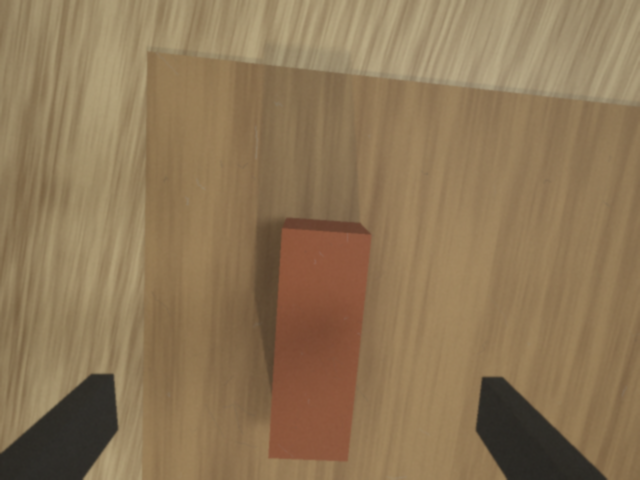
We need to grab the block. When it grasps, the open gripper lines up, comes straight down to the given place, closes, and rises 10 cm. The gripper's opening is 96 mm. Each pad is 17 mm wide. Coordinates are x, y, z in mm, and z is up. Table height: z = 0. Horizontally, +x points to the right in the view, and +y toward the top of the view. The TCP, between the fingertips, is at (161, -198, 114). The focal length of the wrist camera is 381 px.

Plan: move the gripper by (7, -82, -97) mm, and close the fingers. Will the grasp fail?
No.
